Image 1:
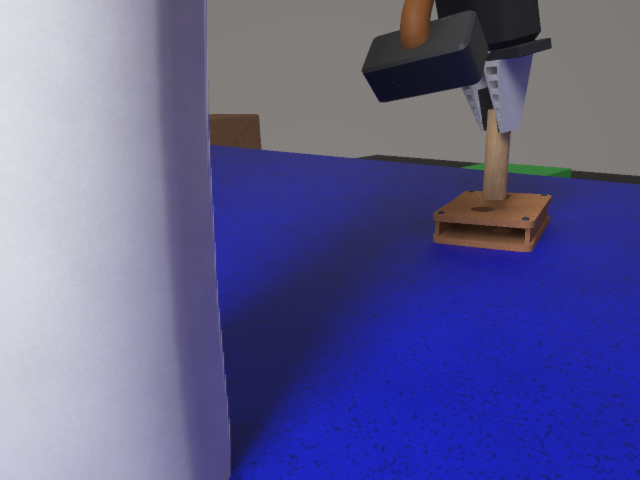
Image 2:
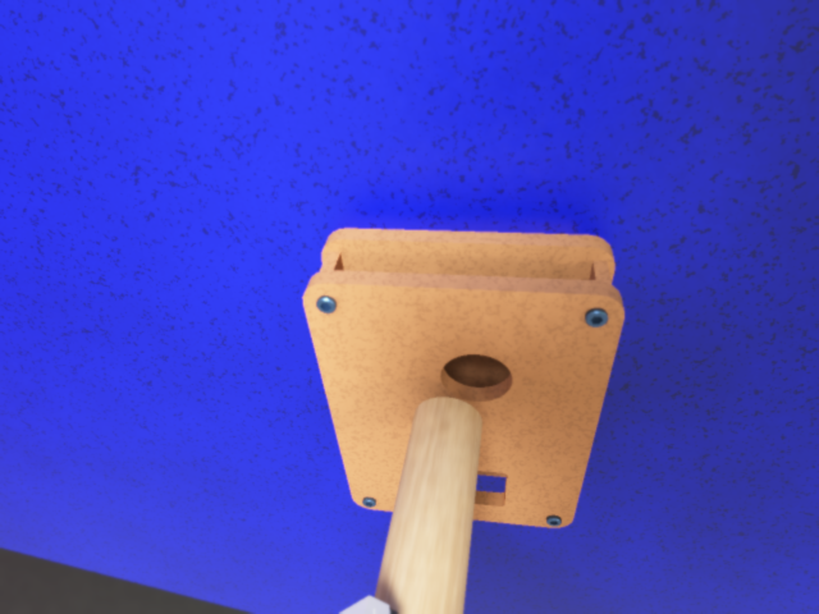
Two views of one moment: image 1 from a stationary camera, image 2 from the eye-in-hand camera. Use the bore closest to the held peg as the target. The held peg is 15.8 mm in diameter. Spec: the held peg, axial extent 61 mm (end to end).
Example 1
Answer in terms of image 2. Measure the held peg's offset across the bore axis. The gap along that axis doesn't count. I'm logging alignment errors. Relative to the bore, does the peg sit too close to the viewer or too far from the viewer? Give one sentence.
It sits too far from the viewer.

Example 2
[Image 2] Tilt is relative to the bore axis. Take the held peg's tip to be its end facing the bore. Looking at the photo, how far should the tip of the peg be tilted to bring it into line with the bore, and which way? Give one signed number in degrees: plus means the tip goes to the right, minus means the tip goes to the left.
-2°

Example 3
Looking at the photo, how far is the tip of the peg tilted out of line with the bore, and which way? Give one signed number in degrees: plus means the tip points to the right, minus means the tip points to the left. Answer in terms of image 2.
2°

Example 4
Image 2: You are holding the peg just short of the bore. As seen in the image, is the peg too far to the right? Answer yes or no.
No

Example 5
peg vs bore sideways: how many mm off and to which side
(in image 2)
5.5 mm, left

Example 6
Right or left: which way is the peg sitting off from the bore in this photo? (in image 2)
left

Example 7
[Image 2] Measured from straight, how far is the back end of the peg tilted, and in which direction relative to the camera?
2°, toward the camera
